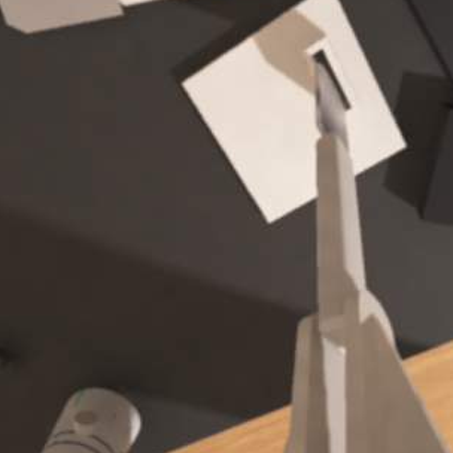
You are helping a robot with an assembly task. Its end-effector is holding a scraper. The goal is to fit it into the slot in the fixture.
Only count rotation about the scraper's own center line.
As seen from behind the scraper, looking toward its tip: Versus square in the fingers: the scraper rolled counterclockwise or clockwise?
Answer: clockwise
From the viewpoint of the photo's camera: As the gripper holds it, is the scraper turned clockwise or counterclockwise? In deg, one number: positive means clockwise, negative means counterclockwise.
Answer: 6
